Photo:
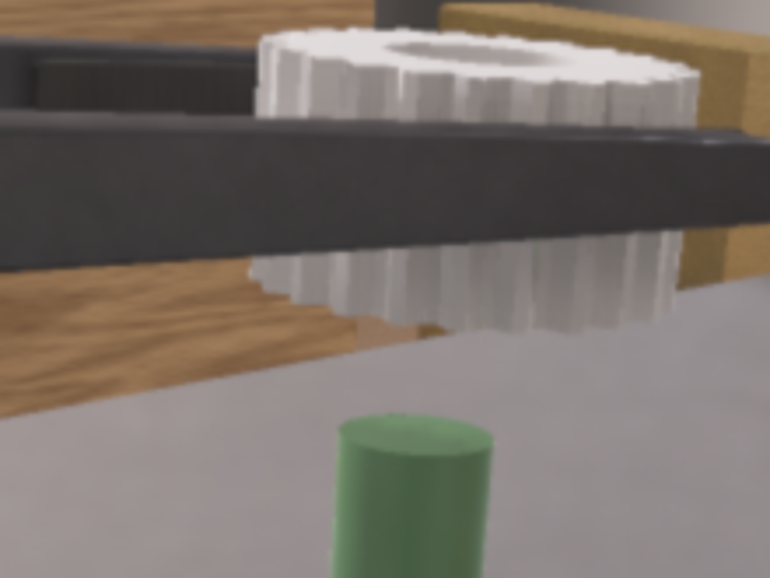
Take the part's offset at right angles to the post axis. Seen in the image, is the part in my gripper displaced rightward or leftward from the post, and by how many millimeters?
Rightward, 3 mm
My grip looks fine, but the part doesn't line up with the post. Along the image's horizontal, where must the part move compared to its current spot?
To the left of it.
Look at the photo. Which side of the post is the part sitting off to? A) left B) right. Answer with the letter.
B
